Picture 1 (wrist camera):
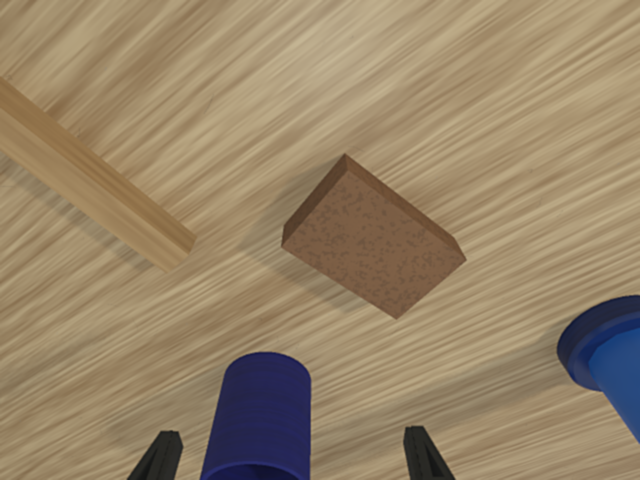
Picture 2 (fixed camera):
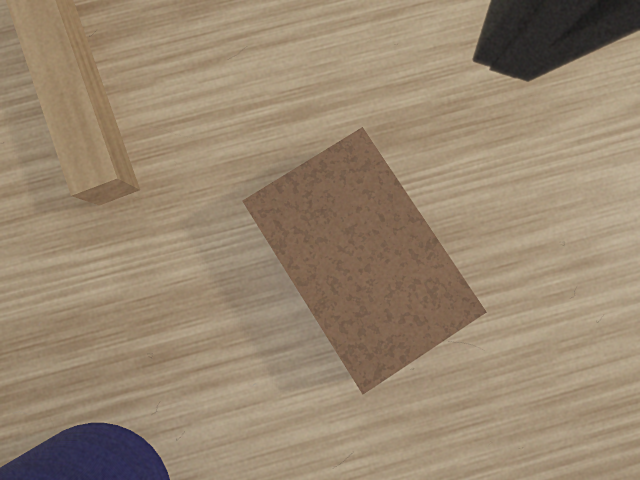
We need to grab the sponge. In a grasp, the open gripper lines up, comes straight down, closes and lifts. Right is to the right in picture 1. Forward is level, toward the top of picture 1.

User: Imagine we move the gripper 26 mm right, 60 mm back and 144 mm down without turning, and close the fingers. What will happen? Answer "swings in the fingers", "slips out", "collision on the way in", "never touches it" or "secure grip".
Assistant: collision on the way in

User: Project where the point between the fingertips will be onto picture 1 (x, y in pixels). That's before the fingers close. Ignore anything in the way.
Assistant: (342, 295)

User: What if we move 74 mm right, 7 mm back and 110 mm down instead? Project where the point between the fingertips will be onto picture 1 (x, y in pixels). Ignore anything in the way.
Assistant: (431, 259)

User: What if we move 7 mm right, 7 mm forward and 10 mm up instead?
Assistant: (314, 453)

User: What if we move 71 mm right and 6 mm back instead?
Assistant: (503, 443)

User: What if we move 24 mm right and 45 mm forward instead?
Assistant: (373, 336)

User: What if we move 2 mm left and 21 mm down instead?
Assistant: (290, 383)

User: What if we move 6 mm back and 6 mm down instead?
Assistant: (294, 429)

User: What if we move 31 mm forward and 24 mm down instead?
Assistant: (292, 313)

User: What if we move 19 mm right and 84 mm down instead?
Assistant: (337, 279)
